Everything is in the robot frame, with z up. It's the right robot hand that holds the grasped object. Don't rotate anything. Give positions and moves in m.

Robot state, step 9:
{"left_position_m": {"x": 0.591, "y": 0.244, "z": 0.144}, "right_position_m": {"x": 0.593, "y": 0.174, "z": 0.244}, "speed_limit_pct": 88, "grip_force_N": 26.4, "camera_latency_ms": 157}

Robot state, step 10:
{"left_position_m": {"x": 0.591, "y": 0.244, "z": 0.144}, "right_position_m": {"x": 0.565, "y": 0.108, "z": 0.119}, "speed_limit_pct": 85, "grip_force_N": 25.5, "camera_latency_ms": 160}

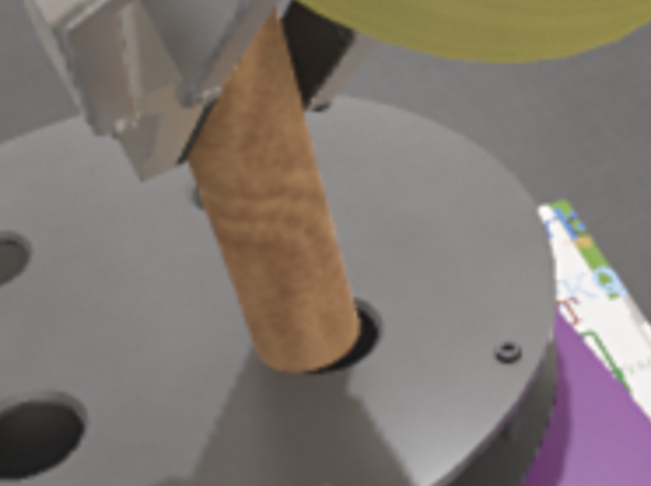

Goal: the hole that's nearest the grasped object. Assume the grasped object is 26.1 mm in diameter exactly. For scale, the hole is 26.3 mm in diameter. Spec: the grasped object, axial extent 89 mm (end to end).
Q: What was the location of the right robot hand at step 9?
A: {"x": 0.593, "y": 0.174, "z": 0.244}
